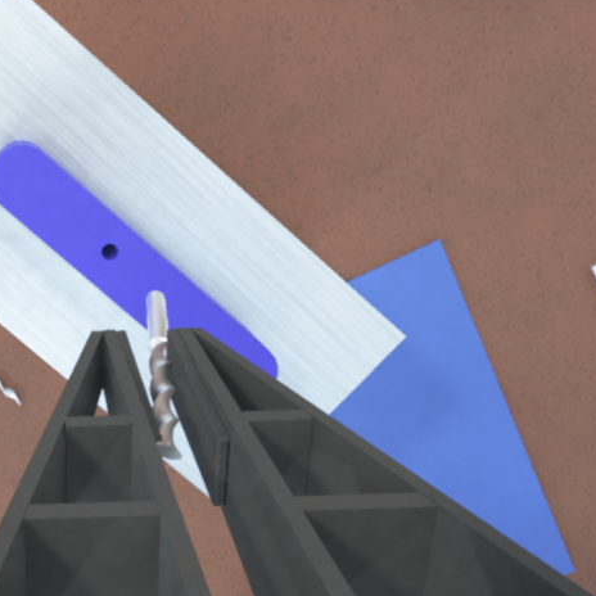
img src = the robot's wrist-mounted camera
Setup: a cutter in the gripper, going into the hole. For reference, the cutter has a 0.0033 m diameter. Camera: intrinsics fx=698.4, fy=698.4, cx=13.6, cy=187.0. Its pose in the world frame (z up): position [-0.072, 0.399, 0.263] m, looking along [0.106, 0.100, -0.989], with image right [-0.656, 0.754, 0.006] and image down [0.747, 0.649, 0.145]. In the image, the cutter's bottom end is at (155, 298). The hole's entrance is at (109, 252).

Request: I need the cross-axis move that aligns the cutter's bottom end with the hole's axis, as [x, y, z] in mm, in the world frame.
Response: [3.0, 0.4, 0.0]
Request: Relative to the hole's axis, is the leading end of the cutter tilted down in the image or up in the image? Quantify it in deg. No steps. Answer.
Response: 0°
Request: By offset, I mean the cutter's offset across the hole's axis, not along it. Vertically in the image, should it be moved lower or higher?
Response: Lower
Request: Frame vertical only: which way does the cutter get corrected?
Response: Toward the bottom
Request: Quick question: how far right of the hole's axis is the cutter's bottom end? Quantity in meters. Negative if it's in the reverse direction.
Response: +0.0017
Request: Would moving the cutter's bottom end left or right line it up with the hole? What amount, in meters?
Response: Left, 0.0017 m
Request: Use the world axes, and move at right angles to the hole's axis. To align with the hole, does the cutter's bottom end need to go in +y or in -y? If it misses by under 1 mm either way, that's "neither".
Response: neither
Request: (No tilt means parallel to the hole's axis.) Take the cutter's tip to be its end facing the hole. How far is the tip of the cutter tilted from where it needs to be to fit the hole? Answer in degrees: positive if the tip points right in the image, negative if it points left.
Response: +10°
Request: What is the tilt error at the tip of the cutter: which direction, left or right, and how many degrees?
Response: Right, 10°
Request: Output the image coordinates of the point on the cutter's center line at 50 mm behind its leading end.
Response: (166, 432)
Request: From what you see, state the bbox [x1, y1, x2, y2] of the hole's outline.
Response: [101, 243, 118, 260]
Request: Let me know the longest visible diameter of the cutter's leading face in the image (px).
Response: 18 px
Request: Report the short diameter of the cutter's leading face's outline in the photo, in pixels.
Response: 17 px
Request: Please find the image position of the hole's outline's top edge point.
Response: (110, 243)
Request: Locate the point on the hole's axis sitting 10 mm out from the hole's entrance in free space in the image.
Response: (115, 262)
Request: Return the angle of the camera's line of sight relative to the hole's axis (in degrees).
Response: 16°
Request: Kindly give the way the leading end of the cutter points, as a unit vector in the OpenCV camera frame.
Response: [0.17, -0.15, 0.97]
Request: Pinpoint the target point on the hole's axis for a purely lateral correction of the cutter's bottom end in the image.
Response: (145, 312)
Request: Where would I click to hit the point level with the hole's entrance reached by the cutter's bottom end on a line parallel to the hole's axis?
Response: (117, 242)
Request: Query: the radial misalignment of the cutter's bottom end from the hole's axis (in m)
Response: 0.0030 m
